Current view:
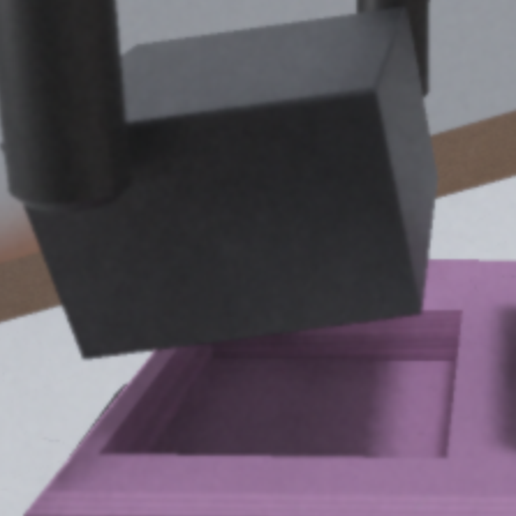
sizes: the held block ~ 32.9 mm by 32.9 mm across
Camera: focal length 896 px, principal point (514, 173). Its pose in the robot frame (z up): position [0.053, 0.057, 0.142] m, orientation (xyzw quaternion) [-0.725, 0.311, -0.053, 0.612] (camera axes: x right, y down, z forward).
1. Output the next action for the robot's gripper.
Tilt the held block's back end 10.3° right and 4.3° away from the camera, pivoting on its leading end. Move the held block 2 mm right and 2 mm toward the camera. Then push it straight in.

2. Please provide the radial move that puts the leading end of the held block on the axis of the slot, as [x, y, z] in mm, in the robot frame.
[1.1, -2.1, -0.7]

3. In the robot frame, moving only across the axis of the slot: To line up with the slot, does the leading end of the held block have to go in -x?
no

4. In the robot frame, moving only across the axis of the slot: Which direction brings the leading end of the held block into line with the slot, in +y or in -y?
-y

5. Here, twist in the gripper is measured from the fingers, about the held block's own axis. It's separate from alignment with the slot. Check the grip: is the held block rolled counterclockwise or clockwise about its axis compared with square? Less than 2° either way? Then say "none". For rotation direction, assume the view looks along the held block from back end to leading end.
counterclockwise

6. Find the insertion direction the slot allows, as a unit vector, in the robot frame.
[-0.26, 0.20, -0.95]

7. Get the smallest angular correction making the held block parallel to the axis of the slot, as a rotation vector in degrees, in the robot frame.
[0, 11, 2]

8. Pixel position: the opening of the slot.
(309, 370)

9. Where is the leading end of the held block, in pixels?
(287, 258)

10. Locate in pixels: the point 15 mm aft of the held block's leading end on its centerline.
(254, 134)

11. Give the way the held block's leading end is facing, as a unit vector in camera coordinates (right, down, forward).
[0.13, 0.91, 0.39]

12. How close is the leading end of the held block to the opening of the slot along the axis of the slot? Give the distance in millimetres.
13 mm

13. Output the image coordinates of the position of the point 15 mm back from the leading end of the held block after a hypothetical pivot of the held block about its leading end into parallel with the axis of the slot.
(280, 128)

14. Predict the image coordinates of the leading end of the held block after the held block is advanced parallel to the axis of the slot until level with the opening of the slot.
(292, 365)

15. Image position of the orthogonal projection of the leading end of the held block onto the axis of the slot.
(304, 262)
